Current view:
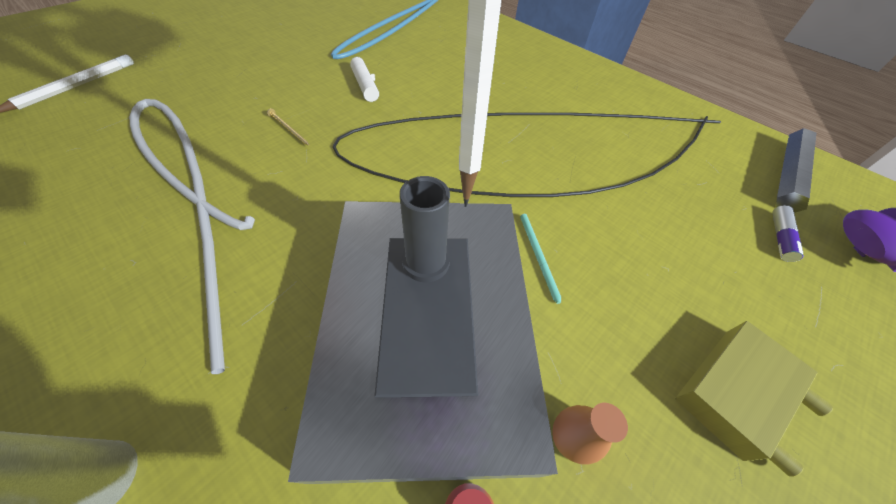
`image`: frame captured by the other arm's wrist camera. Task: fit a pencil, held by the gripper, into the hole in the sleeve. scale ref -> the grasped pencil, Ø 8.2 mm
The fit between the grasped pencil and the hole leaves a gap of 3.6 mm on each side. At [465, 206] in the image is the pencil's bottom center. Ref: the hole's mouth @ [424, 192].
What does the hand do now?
Shift the pencil 16.4 mm to the left and 7.0 mm further from the camera. Then guide it straight in.
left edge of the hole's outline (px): [405, 191]
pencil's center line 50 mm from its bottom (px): [477, 75]
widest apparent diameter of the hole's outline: 38 px
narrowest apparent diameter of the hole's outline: 27 px
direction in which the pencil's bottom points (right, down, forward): [-0.03, 0.59, 0.80]
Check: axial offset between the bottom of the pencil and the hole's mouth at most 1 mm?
yes
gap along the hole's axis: 0.6 mm
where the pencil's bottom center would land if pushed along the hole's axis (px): [465, 207]
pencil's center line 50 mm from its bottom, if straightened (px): [480, 78]
